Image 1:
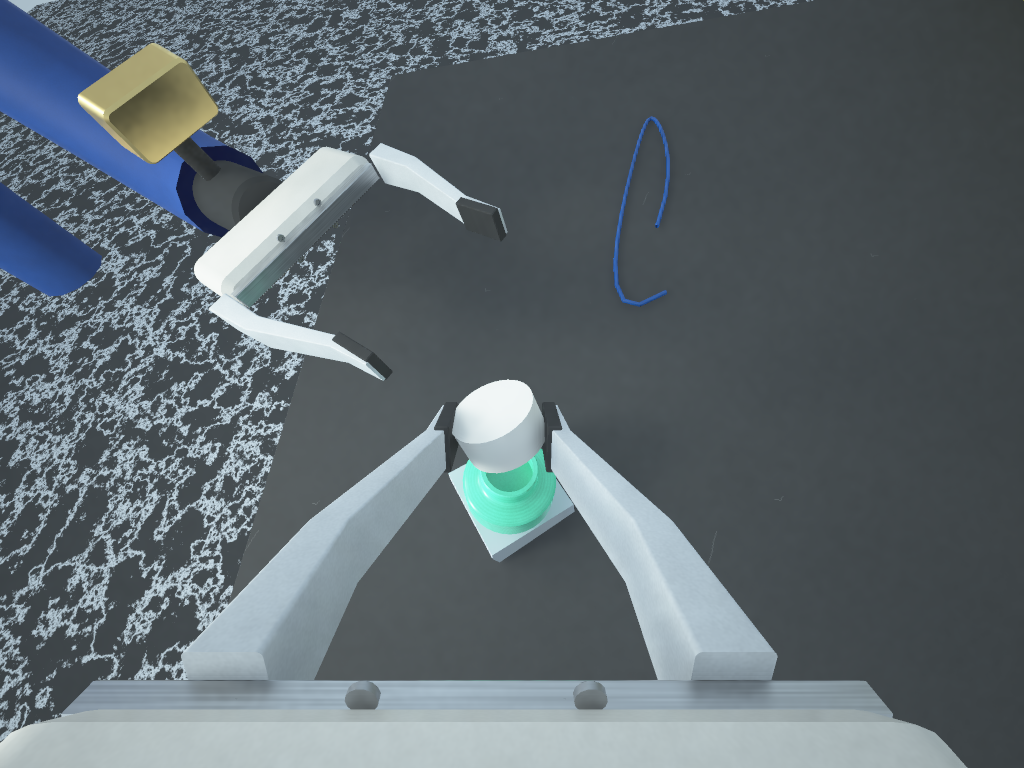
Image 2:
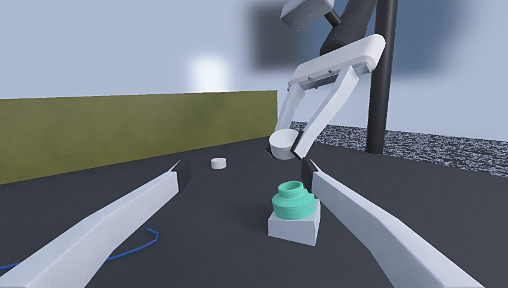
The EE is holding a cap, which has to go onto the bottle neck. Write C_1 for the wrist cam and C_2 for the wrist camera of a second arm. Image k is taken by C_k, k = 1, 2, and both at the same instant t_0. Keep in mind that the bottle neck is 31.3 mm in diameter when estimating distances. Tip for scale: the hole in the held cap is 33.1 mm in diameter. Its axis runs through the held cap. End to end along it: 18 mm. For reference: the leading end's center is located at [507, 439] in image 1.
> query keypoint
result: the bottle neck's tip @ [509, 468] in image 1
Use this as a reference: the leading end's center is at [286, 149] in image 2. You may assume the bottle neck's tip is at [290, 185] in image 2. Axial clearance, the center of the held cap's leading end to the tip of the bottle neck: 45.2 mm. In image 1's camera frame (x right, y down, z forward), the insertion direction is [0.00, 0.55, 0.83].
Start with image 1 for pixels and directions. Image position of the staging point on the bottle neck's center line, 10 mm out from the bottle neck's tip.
[509, 460]

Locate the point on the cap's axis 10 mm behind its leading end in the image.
[498, 423]

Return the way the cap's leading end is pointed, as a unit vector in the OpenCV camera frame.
[0.36, 0.74, 0.57]

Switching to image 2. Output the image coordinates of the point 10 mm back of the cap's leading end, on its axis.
[285, 143]

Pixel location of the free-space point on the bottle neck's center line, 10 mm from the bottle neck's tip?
[288, 178]

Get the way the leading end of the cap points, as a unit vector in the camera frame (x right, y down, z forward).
[0.23, 0.77, 0.60]

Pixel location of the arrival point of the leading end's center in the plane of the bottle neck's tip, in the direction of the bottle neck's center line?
[293, 184]

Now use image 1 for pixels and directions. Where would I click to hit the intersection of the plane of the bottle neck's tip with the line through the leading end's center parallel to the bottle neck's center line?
[508, 477]

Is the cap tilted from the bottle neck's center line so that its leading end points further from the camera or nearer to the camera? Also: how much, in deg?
19° nearer

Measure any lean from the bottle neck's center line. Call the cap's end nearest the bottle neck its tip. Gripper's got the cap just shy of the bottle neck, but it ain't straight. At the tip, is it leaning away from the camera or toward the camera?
Toward

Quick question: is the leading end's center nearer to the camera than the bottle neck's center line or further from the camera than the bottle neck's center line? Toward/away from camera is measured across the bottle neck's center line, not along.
nearer

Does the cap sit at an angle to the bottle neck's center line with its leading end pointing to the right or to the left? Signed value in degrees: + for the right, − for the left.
21

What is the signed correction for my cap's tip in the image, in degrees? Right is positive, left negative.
-21°

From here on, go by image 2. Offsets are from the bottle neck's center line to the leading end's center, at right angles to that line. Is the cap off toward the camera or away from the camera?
away from the camera

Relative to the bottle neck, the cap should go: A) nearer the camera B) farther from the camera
A

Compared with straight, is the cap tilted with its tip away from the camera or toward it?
It's tilted with its tip away from the camera.
